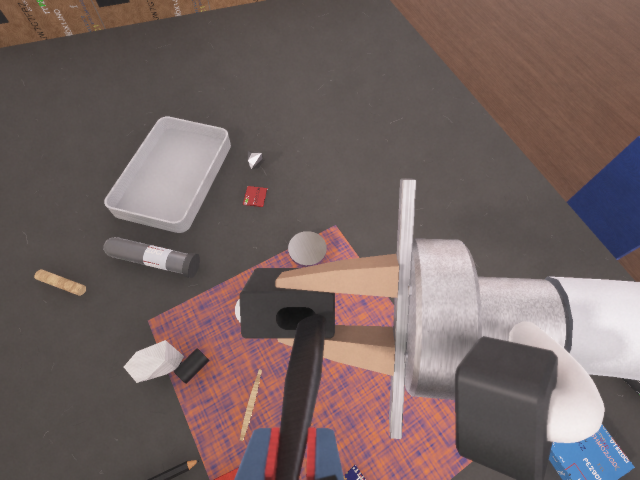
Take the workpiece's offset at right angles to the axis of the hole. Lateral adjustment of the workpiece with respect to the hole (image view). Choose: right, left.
Left

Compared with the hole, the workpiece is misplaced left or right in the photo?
Right

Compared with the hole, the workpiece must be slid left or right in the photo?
Left

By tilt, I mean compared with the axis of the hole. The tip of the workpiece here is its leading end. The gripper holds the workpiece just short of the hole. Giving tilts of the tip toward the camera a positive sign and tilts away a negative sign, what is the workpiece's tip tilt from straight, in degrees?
+7°

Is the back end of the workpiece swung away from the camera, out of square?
Yes

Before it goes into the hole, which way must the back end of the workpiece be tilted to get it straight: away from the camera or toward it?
The back end must be tilted 7° toward the camera.

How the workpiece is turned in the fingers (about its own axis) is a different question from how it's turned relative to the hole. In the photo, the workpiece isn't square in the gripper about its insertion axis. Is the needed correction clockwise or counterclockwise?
Clockwise

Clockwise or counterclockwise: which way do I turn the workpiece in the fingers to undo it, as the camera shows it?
clockwise

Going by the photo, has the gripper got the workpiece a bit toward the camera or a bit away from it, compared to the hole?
A bit toward the camera, 1 mm.

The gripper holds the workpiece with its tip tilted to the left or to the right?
The tip is tilted to the right.

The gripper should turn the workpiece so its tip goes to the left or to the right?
So the tip goes to the left.

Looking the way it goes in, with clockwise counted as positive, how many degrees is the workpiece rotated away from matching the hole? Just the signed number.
-22
